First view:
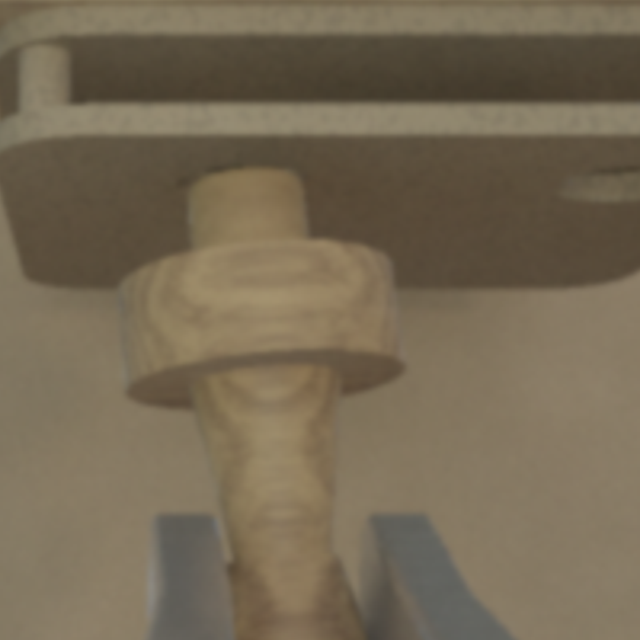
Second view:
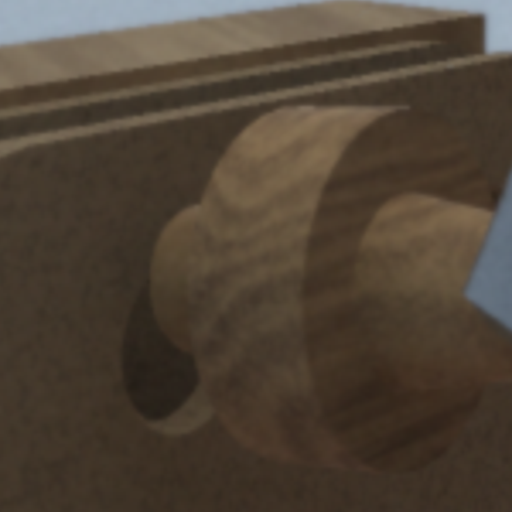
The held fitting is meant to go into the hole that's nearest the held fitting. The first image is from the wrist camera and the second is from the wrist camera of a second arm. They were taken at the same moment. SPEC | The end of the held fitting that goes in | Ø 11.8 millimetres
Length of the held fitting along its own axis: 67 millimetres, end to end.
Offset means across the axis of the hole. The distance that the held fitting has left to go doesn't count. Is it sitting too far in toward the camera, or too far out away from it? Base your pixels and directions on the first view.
Too far in toward the camera
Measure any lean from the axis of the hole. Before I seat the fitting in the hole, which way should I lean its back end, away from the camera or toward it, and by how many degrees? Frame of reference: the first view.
Away from the camera, by 5 degrees.
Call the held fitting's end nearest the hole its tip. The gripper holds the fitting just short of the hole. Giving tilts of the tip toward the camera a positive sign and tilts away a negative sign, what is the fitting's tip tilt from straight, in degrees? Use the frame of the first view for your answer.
-5°
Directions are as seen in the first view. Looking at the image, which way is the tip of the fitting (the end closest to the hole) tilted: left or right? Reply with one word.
left
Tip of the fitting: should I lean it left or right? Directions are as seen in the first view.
Right.
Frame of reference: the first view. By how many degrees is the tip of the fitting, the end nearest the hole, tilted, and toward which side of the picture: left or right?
4° to the left
